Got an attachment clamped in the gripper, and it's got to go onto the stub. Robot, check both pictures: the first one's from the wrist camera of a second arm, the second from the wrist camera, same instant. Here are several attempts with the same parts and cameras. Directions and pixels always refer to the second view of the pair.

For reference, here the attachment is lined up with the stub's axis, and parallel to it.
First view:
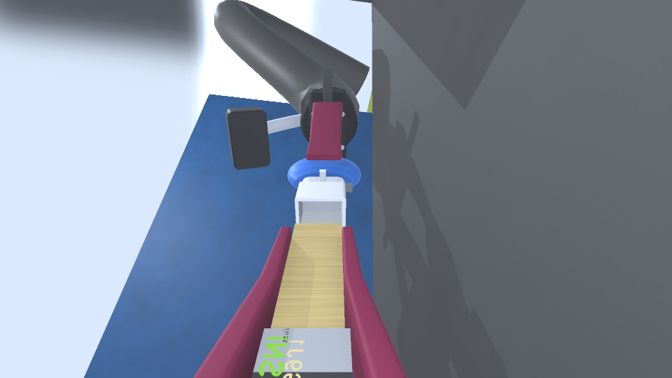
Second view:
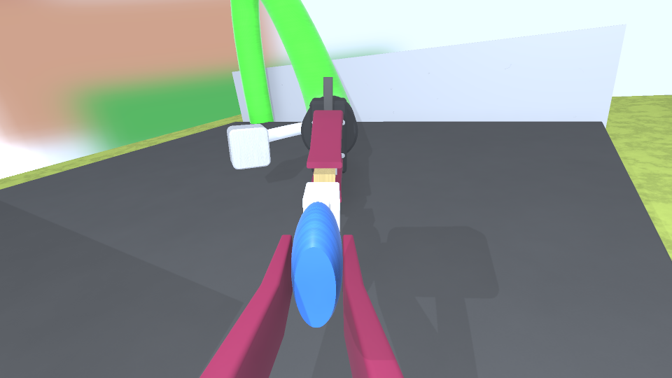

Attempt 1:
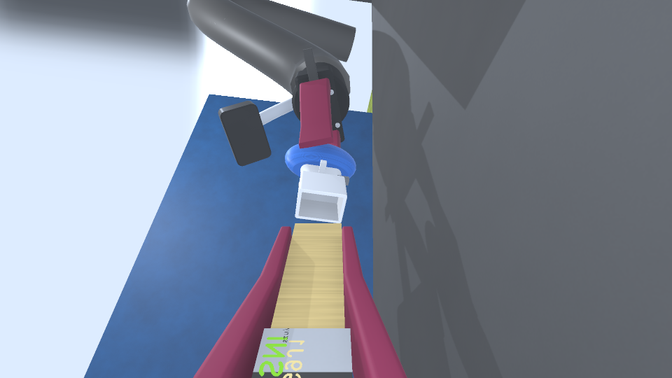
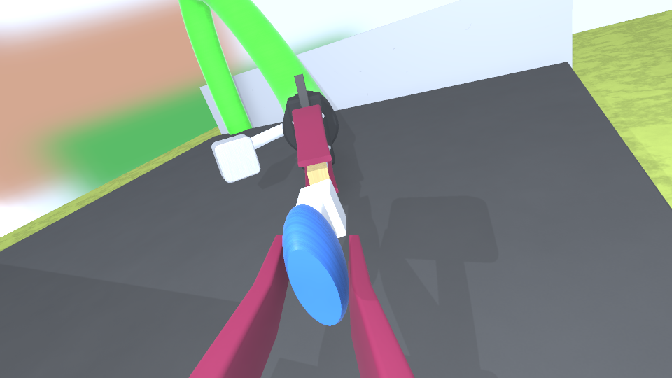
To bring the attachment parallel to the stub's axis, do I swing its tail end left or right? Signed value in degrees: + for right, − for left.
6
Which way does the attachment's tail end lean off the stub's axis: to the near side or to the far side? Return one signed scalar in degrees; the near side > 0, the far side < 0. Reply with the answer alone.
2
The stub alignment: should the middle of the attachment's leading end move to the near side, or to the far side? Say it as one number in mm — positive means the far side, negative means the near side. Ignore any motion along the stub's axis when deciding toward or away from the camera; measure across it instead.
0.3
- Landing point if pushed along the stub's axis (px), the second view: (320,183)
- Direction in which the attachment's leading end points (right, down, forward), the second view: [0.00, -0.38, 0.93]

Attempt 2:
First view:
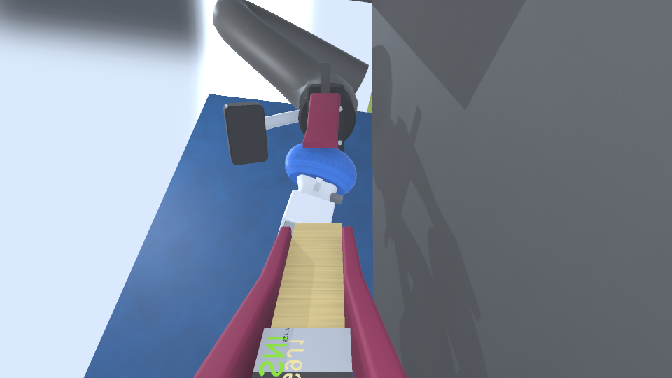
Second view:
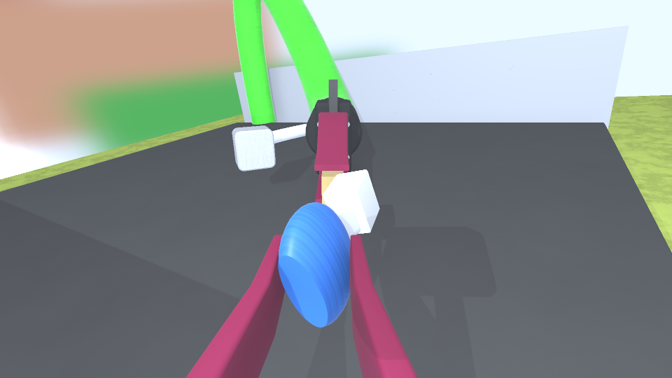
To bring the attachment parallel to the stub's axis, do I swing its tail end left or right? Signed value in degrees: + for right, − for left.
19
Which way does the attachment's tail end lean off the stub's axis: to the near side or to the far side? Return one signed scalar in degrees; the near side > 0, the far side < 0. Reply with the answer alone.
-8
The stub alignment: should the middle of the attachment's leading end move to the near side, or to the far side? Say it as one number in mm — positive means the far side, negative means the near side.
9.3
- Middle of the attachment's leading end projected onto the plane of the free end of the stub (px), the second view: (355,176)
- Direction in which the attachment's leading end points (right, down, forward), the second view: [0.32, -0.49, 0.81]

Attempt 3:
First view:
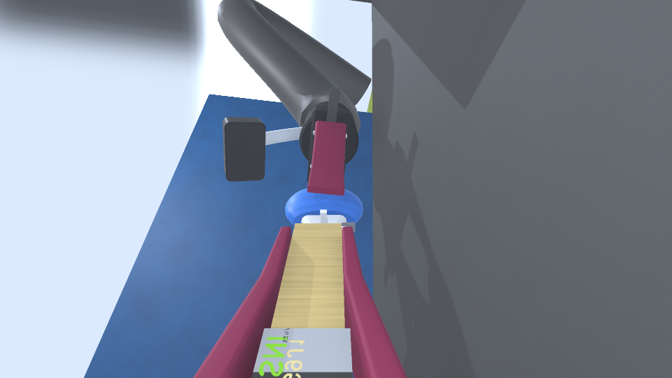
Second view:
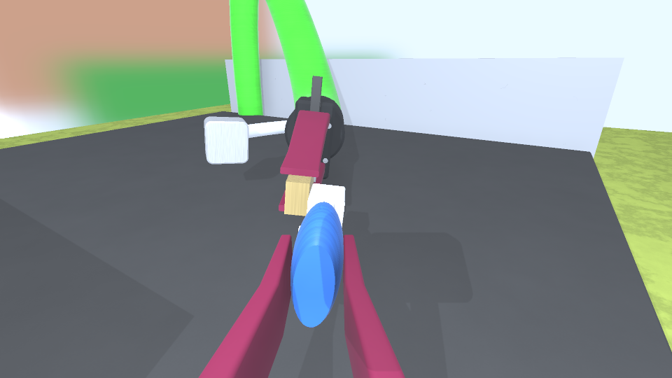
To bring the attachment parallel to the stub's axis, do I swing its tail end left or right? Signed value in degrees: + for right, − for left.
2
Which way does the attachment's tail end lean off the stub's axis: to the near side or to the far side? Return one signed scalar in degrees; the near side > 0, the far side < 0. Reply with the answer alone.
1
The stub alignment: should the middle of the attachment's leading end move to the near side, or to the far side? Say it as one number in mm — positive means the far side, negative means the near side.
-0.4
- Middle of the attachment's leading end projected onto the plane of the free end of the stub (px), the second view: (327,204)
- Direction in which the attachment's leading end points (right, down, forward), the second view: [0.04, -0.35, 0.94]
